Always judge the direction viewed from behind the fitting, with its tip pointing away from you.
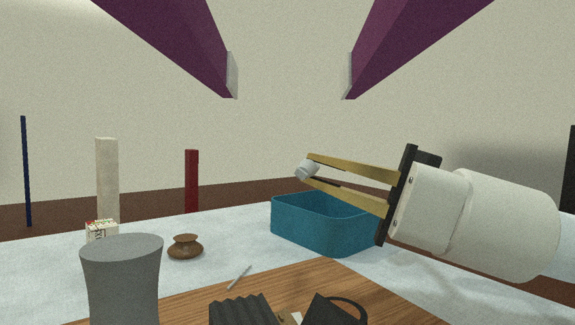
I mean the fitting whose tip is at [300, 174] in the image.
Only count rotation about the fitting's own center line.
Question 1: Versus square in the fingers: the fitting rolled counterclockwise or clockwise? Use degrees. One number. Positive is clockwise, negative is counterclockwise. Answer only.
-18
